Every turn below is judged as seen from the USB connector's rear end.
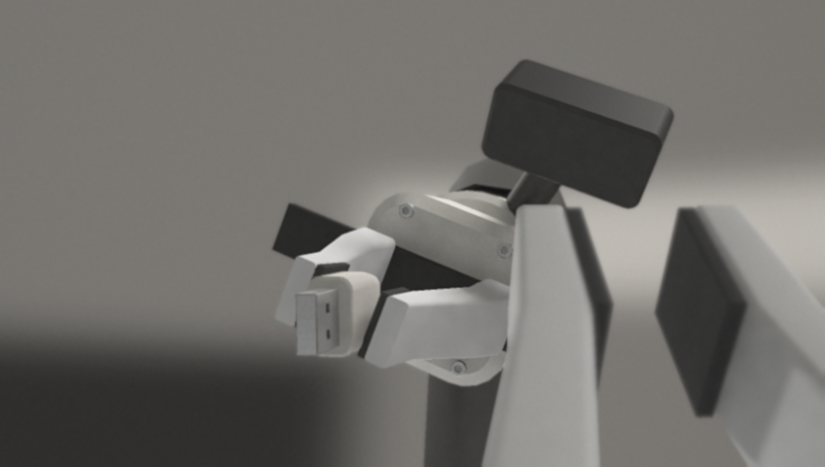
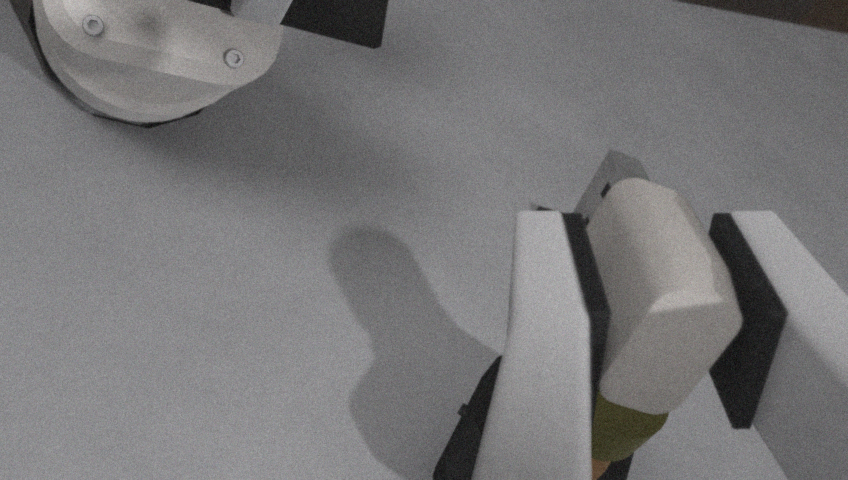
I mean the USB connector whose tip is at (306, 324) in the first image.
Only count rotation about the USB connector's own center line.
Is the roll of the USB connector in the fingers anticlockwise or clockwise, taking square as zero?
Clockwise

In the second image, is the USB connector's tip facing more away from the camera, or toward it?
Away

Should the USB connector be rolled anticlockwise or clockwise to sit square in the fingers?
Anticlockwise
